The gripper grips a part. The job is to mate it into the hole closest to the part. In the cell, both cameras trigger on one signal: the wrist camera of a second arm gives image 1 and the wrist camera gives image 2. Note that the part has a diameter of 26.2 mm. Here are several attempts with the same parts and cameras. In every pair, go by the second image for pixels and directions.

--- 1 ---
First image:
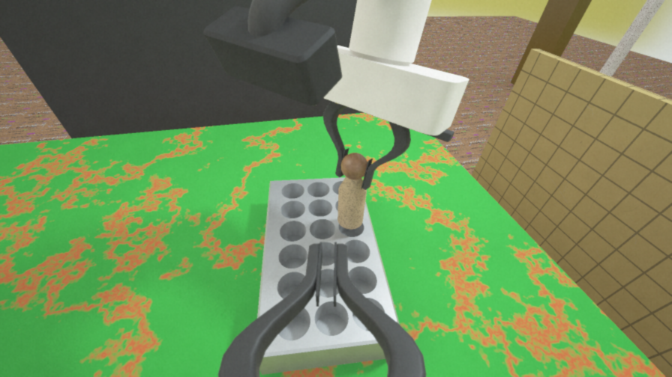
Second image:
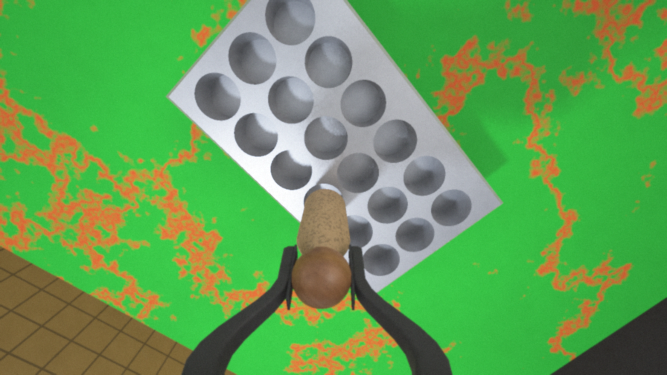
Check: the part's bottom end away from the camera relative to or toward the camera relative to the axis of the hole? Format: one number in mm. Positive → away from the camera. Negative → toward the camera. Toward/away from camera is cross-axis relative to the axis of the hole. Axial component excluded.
-1.7
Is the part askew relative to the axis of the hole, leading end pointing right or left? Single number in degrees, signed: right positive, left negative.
-0.6

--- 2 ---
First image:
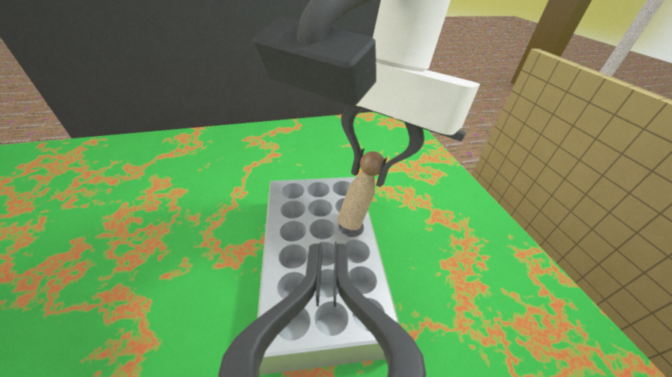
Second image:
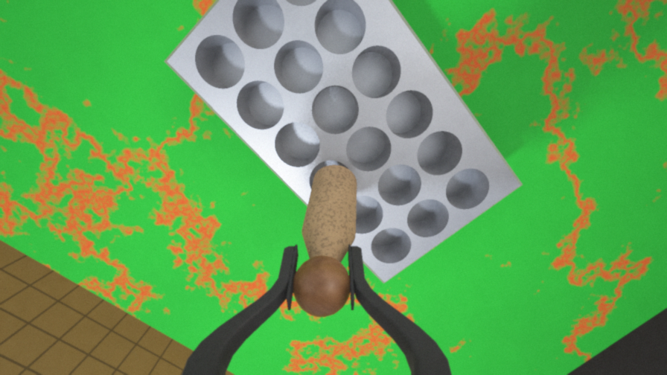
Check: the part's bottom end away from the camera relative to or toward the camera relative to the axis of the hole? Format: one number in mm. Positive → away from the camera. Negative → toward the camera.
-1.5
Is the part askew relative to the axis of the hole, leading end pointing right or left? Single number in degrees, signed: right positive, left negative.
4.5

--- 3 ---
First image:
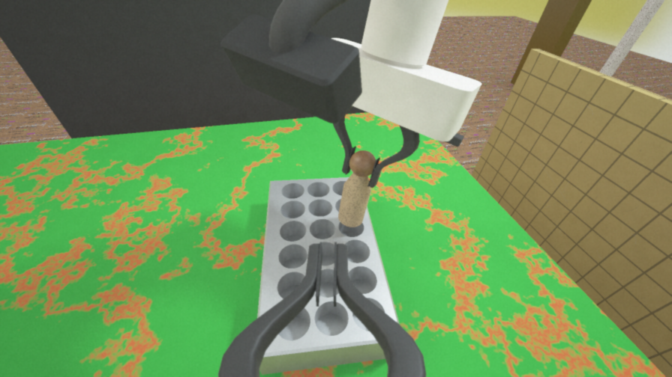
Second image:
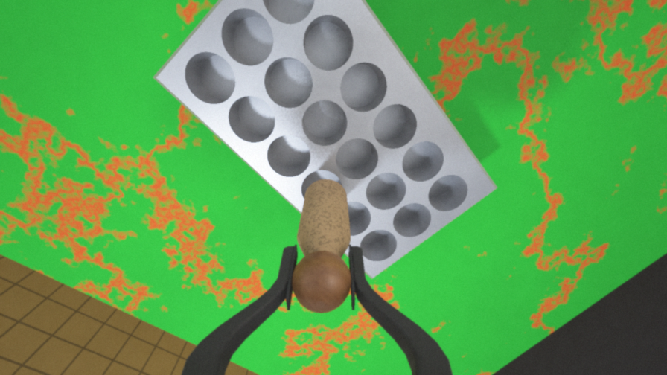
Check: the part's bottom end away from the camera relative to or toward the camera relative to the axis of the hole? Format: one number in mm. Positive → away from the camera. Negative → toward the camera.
0.5
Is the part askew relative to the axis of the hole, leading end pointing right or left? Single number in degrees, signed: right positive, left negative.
3.4
